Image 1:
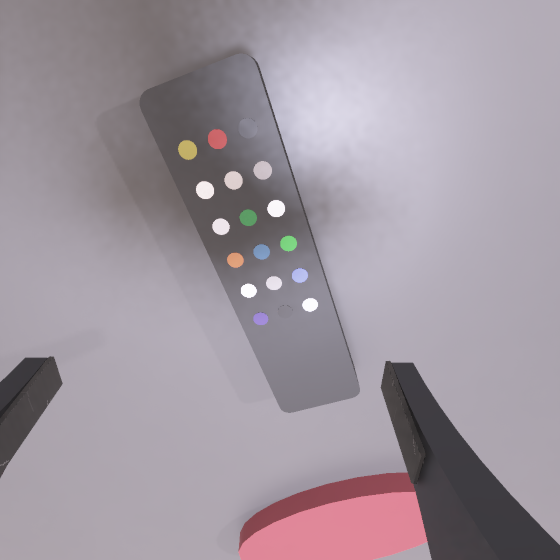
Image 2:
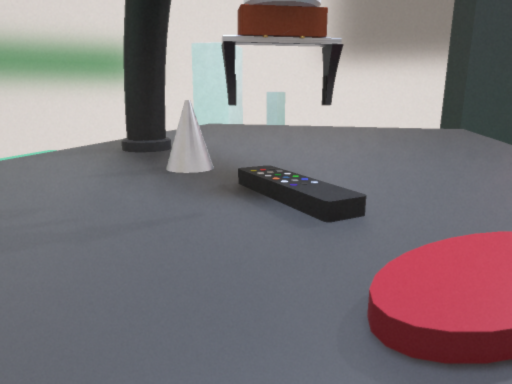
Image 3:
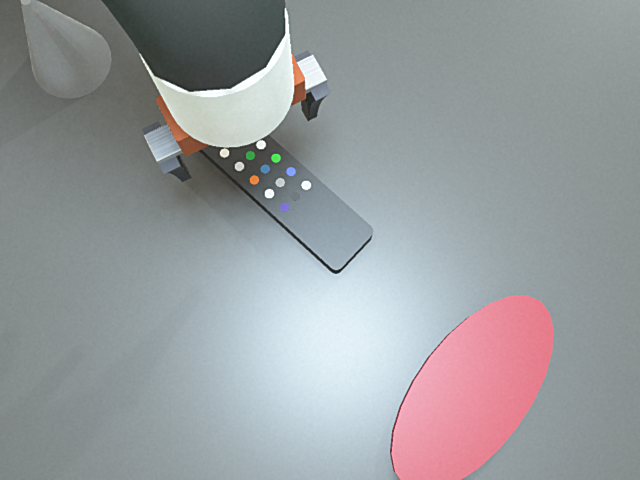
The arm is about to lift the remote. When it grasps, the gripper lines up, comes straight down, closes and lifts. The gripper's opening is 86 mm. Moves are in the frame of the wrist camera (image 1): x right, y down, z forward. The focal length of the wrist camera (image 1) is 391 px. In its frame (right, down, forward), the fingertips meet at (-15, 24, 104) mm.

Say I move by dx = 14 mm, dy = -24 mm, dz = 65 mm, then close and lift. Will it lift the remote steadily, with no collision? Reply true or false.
false
